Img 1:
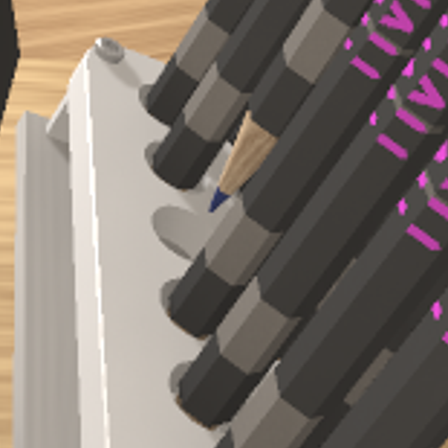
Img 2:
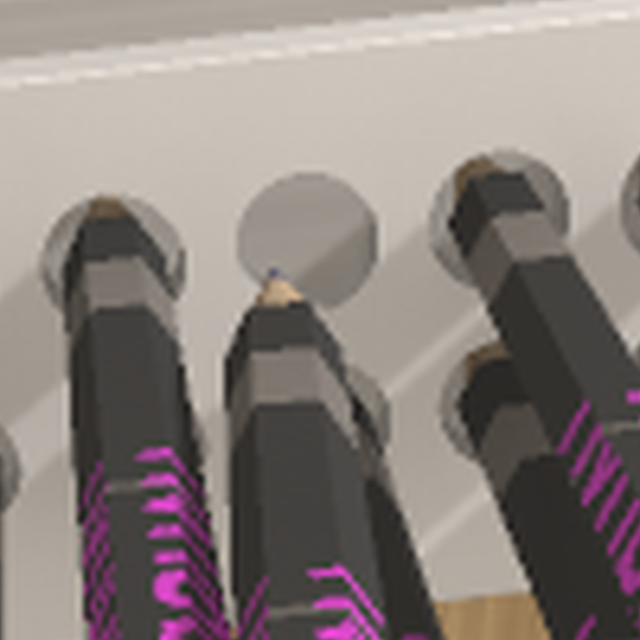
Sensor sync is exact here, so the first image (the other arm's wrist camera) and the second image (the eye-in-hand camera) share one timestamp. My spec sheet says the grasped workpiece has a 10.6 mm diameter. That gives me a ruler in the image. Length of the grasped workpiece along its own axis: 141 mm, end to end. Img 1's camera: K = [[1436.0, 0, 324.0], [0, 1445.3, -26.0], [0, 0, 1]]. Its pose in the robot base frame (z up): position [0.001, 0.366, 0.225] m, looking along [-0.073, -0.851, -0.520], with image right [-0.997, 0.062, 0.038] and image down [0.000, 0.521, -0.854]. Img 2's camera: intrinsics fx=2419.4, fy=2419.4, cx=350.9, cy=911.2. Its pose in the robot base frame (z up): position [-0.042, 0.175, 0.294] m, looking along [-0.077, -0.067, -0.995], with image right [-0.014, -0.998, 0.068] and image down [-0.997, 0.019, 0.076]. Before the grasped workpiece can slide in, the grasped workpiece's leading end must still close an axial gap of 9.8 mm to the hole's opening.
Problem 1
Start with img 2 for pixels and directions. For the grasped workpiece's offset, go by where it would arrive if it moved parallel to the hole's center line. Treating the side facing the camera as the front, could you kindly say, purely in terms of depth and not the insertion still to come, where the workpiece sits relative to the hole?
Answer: In front of it
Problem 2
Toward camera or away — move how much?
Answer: 1 mm away from the camera.
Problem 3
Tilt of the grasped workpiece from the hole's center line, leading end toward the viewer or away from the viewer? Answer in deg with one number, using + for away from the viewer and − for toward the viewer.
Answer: +3.5
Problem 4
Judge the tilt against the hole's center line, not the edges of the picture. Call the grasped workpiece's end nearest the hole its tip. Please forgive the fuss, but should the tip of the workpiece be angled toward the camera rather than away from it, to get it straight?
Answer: Yes
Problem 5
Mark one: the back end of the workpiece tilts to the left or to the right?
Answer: left
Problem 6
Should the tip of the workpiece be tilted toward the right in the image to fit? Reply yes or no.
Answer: no
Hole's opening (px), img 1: [186, 234]
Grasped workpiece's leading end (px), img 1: [211, 210]
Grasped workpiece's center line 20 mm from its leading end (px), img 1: [263, 132]
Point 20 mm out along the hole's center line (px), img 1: [239, 156]
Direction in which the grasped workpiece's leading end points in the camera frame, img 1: [-0.49, 0.75, 0.44]
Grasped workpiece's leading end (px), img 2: [274, 275]
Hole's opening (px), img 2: [307, 244]
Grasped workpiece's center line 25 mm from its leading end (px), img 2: [283, 359]
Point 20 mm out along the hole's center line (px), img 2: [330, 314]
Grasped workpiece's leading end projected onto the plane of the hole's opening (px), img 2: [265, 242]
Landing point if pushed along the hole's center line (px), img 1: [185, 248]
